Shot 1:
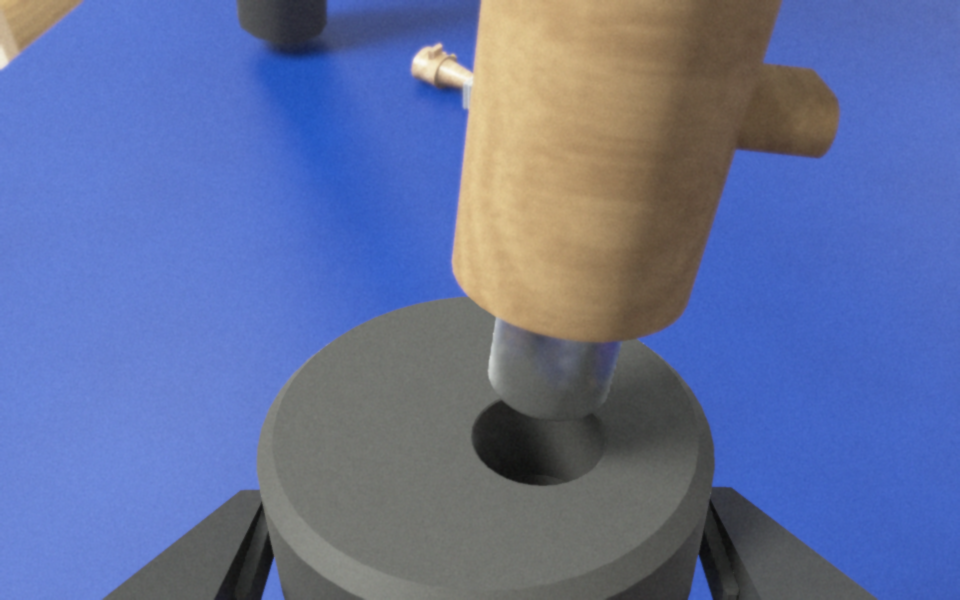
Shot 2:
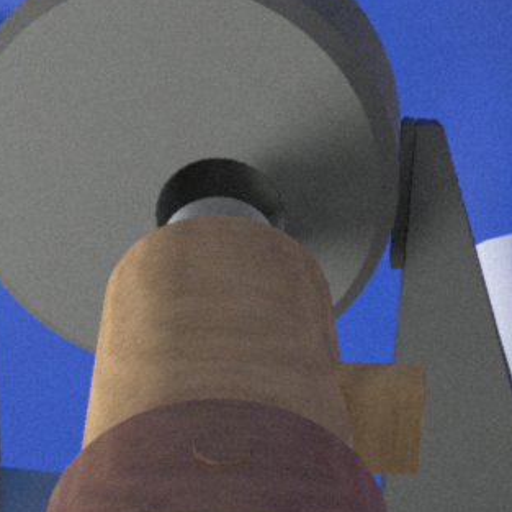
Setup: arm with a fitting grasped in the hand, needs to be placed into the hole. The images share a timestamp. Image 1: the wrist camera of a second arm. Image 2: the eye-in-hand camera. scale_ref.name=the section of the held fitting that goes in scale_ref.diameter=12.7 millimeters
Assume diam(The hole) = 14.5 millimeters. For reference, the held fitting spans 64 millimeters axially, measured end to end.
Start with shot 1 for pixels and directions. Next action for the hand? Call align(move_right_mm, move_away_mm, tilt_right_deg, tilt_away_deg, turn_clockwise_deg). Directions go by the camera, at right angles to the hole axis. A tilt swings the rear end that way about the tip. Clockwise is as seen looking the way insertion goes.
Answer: align(-0.7, -0.1, -7, 0, 0)
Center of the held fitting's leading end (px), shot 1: (547, 380)
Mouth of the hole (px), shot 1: (539, 435)
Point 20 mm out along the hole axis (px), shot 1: (545, 282)
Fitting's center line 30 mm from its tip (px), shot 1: (604, 111)
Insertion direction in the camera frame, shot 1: [0.01, 0.82, 0.57]
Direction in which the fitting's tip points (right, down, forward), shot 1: [-0.11, 0.81, 0.58]
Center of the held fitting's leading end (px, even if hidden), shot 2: (218, 248)
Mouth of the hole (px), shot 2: (220, 218)
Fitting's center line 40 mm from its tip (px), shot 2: (217, 469)
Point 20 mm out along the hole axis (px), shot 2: (196, 302)
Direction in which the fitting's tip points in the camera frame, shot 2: [0.00, -0.45, 0.89]
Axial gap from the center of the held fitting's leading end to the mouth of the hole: 7.6 mm
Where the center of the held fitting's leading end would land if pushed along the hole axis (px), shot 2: (226, 218)
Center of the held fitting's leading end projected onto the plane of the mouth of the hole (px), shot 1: (545, 434)
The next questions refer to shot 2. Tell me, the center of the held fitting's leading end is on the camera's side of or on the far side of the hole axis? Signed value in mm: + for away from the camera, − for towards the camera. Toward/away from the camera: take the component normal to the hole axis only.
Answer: -0.2
